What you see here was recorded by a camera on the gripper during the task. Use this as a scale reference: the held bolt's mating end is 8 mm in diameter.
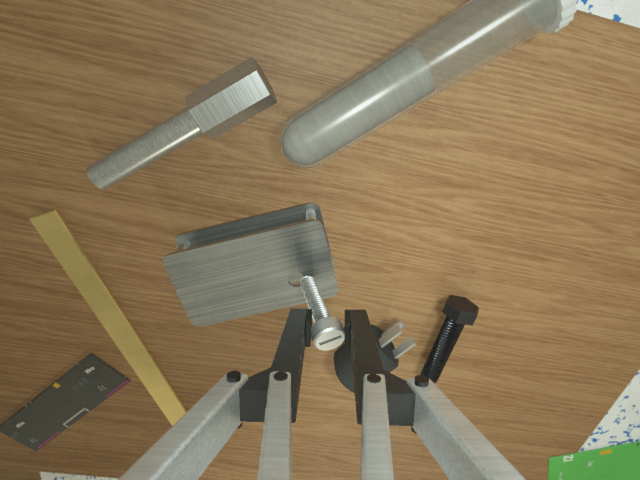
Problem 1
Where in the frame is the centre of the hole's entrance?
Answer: (296, 279)
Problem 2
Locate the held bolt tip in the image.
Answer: (307, 281)
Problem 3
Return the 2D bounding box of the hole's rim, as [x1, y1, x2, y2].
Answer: [287, 272, 304, 286]
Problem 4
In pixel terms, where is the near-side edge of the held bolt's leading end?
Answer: (307, 275)
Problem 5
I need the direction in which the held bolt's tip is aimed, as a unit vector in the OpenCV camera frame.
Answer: [-0.29, -0.59, 0.75]
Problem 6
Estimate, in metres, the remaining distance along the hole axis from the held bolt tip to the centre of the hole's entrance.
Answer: 0.001 m
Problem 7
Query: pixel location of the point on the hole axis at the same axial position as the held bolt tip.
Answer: (296, 281)
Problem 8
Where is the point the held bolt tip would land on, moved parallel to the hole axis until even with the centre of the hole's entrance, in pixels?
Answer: (307, 279)
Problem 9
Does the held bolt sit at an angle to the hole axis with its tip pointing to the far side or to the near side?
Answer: near side
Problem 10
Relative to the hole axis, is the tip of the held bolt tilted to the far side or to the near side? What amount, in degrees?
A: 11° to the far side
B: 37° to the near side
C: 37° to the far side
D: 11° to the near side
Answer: D
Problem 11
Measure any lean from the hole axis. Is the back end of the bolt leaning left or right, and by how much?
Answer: Right, 13°
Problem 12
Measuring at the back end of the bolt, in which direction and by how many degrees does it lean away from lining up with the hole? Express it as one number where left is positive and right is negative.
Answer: -13°
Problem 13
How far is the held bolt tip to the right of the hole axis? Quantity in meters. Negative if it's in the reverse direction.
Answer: 0.006
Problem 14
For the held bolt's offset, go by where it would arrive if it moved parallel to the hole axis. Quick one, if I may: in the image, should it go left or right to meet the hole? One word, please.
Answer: left
